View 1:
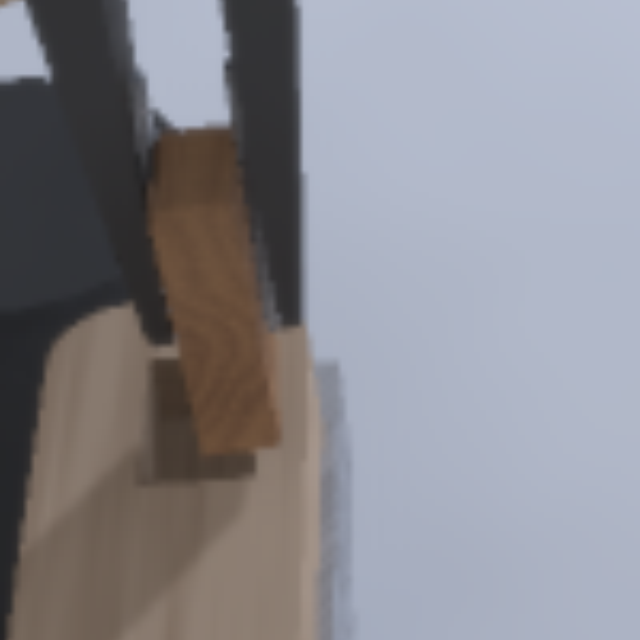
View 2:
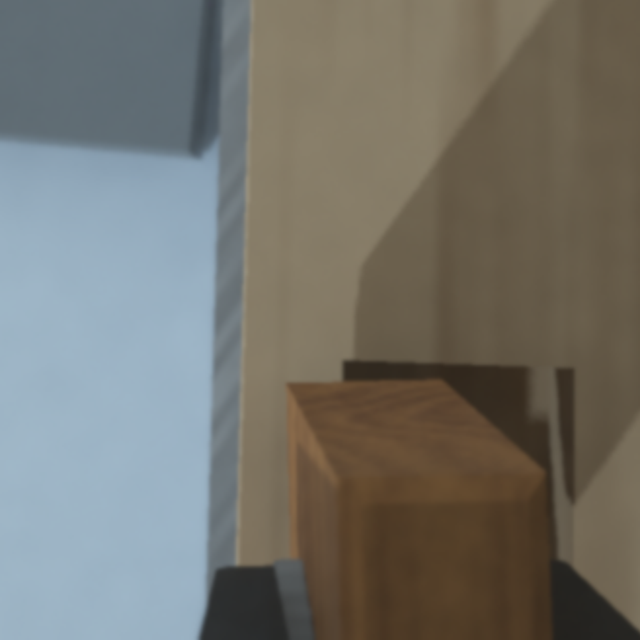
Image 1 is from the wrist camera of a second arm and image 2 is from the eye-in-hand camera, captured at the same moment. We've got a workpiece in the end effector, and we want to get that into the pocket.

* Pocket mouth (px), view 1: (200, 416)
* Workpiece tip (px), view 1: (242, 408)
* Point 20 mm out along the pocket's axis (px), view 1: (175, 284)
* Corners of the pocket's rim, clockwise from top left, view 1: (149, 359), (261, 350), (254, 477), (136, 486)
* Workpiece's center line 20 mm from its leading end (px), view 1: (213, 270)
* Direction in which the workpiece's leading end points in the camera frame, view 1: [0.08, 0.66, 0.75]
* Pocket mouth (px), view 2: (456, 559)
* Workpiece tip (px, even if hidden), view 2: (366, 535)
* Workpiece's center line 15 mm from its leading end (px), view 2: (397, 593)
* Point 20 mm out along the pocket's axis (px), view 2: (500, 621)
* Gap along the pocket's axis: 2 mm
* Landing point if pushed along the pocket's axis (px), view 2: (364, 530)
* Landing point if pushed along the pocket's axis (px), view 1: (245, 421)
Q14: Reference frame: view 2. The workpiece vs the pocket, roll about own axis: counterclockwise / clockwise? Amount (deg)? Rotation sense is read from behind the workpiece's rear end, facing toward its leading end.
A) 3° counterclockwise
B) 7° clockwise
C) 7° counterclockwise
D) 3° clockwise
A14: A
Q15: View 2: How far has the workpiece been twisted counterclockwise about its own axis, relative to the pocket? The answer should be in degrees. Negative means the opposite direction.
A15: 3
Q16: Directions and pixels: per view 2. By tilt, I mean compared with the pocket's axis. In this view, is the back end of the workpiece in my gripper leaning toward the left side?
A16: No
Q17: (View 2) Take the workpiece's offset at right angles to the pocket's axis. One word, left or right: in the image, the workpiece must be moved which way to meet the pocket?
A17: right
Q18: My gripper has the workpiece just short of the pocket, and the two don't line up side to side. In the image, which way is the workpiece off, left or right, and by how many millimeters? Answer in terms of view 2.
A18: Left, 5 mm
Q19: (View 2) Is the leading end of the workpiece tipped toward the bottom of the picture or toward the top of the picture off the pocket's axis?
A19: Up
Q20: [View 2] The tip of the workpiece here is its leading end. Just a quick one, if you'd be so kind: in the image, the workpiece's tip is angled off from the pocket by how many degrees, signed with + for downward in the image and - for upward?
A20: -3°
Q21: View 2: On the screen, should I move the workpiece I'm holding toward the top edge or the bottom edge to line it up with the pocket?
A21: bottom
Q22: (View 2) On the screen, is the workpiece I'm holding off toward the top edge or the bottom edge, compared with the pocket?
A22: top
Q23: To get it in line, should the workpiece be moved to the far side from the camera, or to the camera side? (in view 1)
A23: To the far side from the camera, 2 mm.
